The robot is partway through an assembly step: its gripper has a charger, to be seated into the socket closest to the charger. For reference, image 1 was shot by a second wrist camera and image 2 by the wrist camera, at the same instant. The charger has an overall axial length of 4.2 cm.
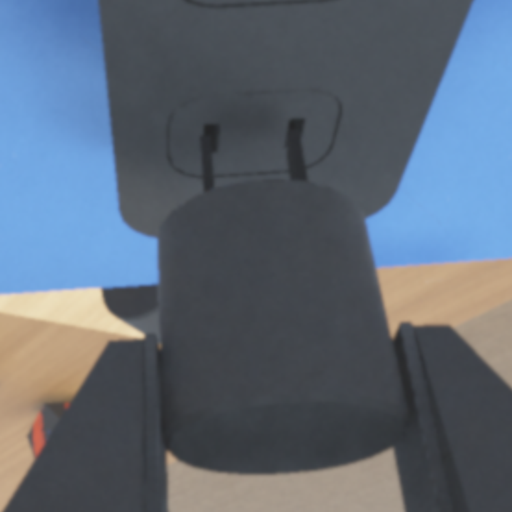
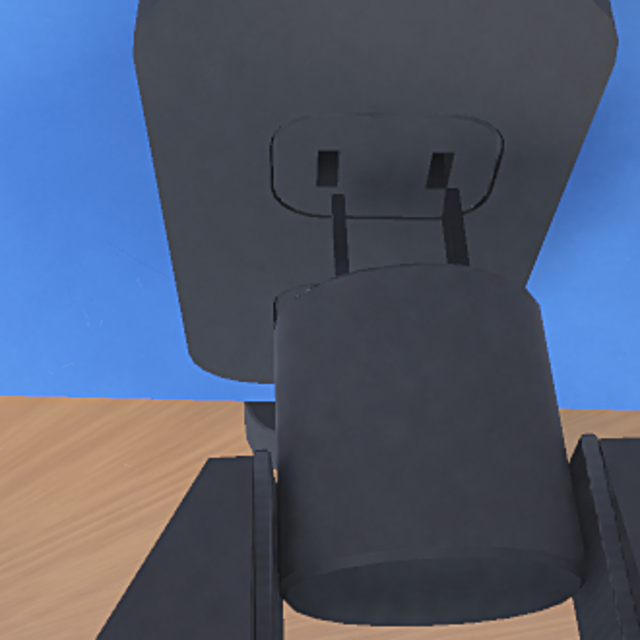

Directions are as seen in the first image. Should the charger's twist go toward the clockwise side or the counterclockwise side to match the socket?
clockwise
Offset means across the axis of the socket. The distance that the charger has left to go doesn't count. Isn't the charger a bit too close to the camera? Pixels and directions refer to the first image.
Yes
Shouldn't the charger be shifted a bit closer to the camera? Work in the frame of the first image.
No
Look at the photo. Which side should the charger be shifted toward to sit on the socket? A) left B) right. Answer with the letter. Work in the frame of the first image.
B
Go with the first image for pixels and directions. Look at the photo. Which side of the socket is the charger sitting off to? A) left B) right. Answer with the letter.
A
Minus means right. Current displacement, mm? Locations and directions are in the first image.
1 mm
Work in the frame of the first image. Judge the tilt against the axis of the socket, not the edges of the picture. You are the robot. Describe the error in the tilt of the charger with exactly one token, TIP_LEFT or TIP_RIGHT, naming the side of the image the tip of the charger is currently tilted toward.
TIP_RIGHT
